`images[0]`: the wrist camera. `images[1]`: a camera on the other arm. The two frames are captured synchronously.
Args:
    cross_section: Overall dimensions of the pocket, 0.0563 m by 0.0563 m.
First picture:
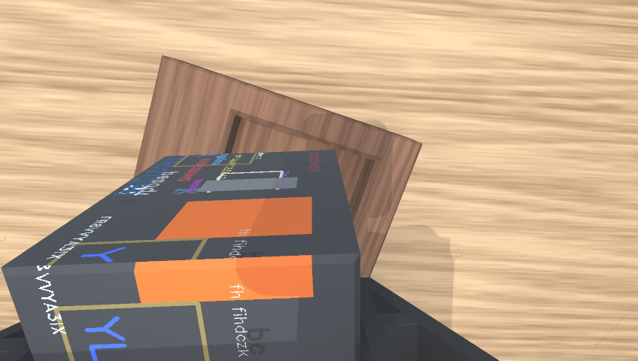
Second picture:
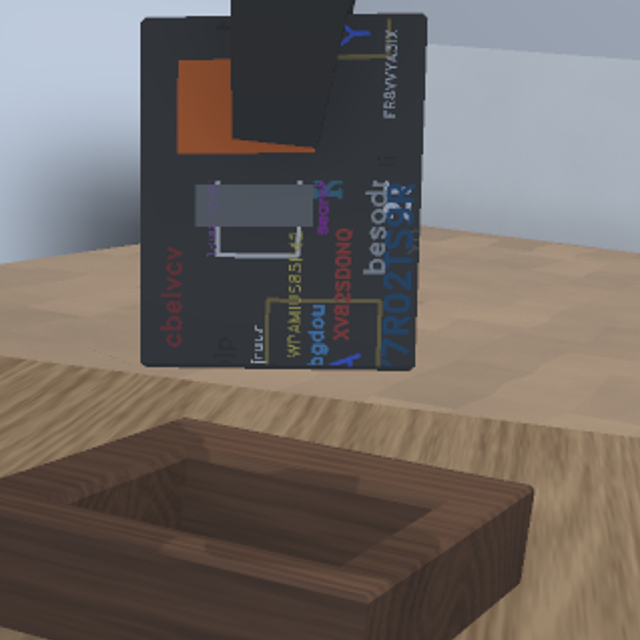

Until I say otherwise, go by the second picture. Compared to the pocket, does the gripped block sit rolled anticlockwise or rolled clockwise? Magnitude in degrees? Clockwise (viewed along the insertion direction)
anticlockwise, 21°
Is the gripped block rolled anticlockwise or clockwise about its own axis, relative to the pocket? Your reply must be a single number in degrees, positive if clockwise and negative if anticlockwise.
-21
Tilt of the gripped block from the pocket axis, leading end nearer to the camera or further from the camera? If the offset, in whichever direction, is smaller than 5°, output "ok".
ok
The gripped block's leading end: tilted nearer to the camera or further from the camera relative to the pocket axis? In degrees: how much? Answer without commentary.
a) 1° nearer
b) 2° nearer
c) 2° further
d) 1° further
b
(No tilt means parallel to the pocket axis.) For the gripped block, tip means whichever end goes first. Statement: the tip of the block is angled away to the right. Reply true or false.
true
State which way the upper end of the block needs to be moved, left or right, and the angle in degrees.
Right, 5 degrees
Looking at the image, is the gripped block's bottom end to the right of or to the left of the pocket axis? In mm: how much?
right, 2.5 mm
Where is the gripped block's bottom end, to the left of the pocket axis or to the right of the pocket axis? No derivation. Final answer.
right
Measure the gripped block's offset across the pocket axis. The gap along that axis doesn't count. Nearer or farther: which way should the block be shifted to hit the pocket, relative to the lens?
Nearer
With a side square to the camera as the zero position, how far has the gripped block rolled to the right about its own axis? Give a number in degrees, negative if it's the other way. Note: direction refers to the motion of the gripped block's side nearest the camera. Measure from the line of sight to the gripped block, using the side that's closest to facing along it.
-2
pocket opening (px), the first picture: x=284, y=207
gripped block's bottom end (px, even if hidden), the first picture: x=258, y=228
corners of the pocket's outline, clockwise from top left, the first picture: x=234, y=115, x=376, y=161, x=329, y=288, x=195, y=251
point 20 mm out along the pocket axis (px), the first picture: x=281, y=224
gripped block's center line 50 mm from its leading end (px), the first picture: x=220, y=347
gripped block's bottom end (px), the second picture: x=282, y=351
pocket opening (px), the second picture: x=252, y=499
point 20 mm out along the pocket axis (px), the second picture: x=263, y=399
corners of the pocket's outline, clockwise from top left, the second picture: x=55, y=498, x=188, y=449, x=436, y=500, x=332, y=562
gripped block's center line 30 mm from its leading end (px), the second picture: x=284, y=195
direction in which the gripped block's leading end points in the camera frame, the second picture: [0.01, 0.97, 0.23]
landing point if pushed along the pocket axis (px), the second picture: x=266, y=492
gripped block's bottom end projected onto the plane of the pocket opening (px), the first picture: x=266, y=202
